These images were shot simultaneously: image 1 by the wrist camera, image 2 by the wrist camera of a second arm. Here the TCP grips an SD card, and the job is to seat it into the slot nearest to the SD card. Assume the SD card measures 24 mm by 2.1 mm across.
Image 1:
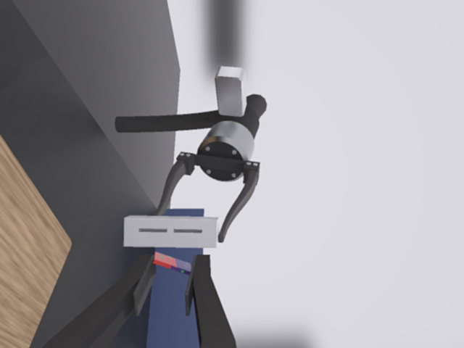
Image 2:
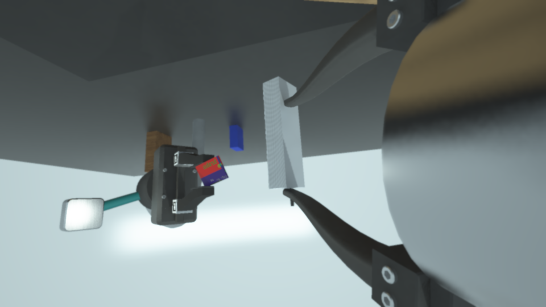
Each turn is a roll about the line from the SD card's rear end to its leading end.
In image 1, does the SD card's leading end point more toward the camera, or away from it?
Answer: away
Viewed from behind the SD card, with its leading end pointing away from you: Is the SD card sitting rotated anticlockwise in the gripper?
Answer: no
